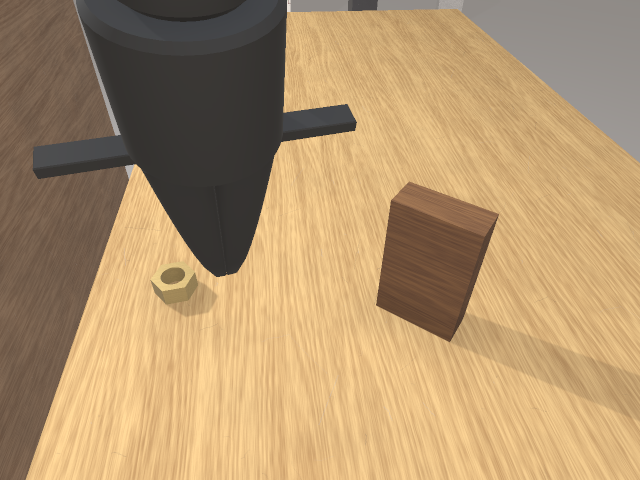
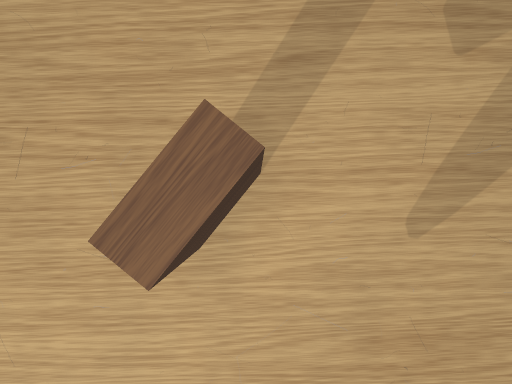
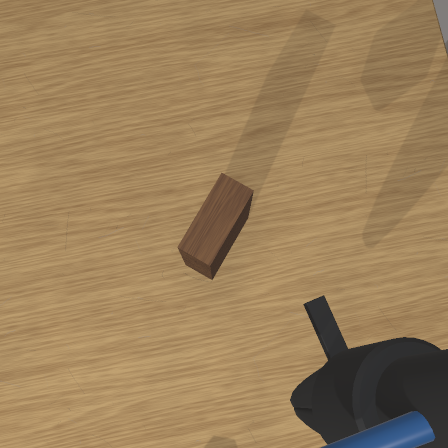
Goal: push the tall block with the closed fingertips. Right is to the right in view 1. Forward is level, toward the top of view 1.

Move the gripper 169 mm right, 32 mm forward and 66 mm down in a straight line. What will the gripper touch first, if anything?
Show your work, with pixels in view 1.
Path of the gripper's tip: [226, 272] to [461, 304]
Height above the table: 95 mm to 29 mm
After 145 mm, a finger hits the tall block at [473, 231].
Answer: The tall block
